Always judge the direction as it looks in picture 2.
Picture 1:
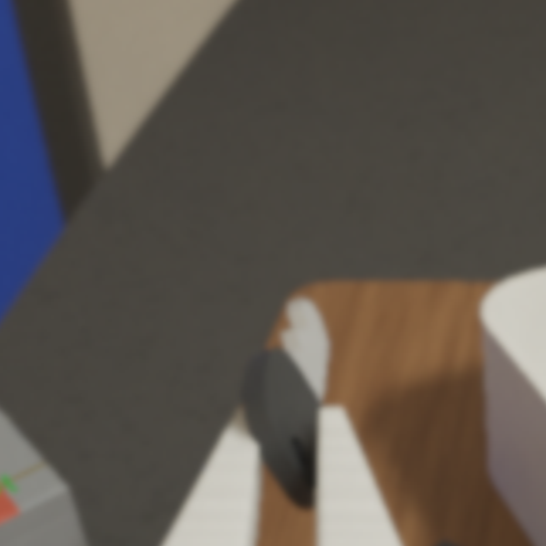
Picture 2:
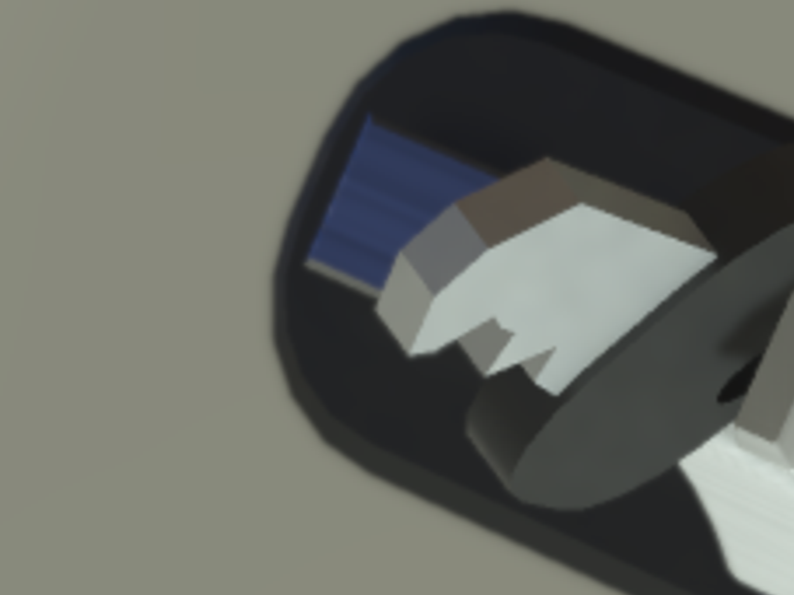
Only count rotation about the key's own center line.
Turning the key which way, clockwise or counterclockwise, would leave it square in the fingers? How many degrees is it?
28° counterclockwise
